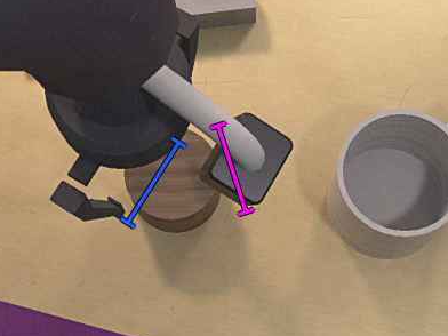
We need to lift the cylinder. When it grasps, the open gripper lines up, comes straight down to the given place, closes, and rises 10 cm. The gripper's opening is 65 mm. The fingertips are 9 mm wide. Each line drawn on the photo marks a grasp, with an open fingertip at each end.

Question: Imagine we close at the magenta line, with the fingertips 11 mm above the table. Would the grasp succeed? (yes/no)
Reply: no
